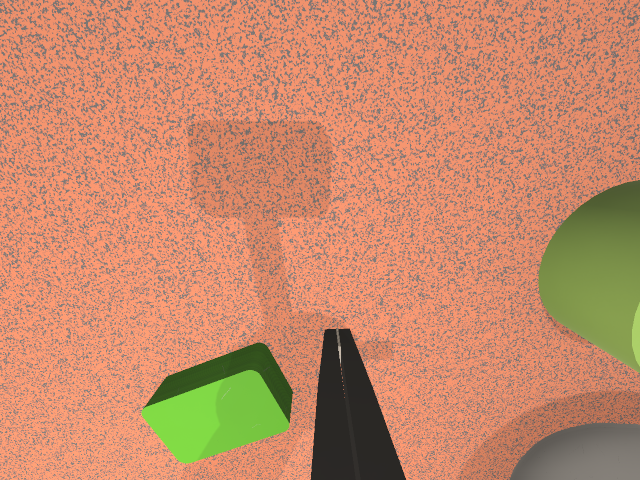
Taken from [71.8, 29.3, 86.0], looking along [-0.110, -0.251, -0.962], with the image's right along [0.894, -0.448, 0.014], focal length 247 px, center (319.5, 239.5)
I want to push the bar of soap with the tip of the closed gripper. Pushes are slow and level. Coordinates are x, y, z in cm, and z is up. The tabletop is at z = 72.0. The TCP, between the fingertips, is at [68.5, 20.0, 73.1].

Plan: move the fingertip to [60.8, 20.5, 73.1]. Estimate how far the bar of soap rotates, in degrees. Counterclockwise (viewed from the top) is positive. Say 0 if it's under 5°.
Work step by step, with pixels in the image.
The push goes from [337, 335] to [224, 377].
In the image, it goes mostly left.
The center of mass is at [223, 402].
The push's line passes above the center of mass.
Pushing left, above the center of mass, turns it counterclockwise.
Answer: 21

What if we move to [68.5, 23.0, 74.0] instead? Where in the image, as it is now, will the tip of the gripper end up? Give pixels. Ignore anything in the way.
[314, 304]
